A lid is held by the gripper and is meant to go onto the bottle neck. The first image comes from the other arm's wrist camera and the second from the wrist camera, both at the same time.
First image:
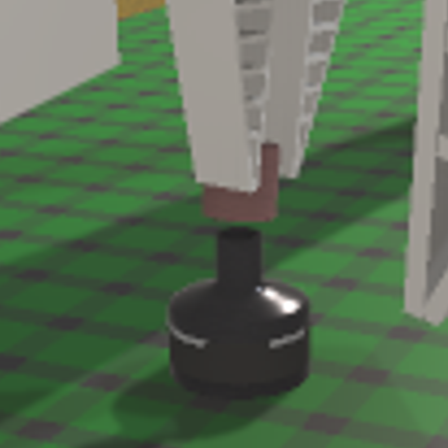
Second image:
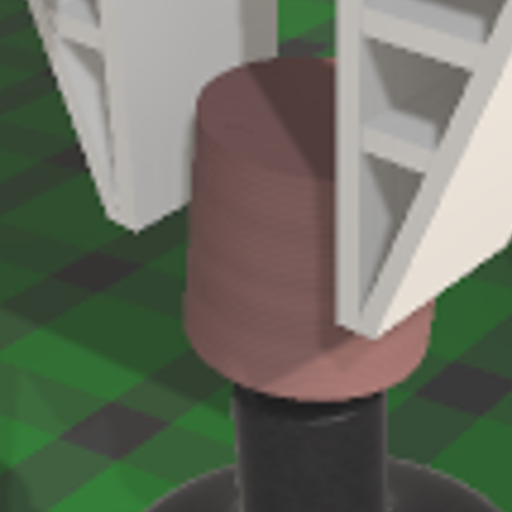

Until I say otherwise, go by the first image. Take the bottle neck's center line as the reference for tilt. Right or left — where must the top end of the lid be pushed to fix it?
It must be pushed to the left.

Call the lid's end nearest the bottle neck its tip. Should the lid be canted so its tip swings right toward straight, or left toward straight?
Right

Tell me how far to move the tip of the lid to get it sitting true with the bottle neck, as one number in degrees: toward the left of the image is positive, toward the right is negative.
-4.3°

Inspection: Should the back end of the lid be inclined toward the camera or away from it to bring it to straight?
The back end should be inclined 8.3° toward the camera.

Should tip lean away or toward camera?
away
